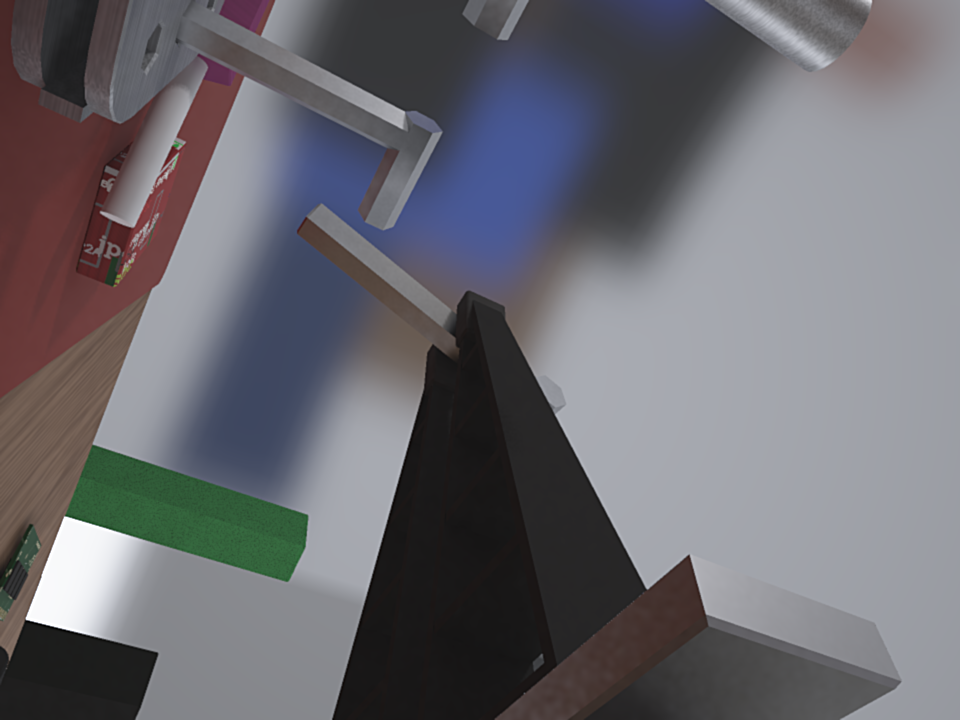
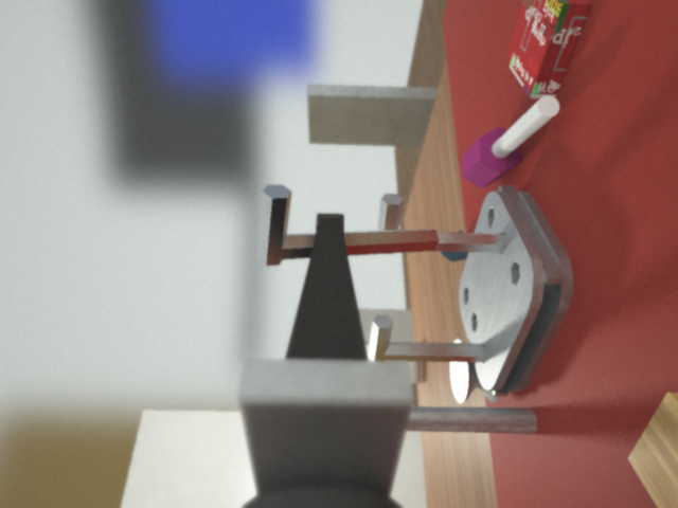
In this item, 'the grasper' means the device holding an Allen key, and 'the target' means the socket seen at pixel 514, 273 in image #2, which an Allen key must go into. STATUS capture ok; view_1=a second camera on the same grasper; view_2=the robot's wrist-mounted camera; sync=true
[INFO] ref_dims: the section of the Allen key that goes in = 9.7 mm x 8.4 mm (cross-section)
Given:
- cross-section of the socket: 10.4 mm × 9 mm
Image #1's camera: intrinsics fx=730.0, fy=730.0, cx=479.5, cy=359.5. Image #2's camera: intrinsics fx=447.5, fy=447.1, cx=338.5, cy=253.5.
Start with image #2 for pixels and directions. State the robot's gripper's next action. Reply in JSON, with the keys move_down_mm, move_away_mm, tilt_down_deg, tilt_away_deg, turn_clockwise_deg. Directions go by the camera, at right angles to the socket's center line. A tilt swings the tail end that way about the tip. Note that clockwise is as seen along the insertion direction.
{"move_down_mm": 13.1, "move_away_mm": 13.3, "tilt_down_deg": -4, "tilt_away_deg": 18, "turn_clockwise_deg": 2}
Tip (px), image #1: (309, 218)
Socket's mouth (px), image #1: (153, 47)
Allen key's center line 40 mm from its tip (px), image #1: (451, 334)
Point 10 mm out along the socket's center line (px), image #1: (205, 73)
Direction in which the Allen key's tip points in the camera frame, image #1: [-0.77, -0.63, -0.13]
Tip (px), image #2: (433, 239)
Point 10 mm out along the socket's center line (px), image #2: (491, 272)
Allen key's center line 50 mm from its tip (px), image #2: (313, 245)
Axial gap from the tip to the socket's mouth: 38 mm
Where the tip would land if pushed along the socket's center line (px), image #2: (529, 241)
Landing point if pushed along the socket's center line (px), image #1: (128, 135)

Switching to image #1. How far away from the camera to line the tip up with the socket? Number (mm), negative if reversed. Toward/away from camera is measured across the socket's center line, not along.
-6

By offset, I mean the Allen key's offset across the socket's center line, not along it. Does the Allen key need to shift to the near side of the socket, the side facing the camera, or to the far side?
near
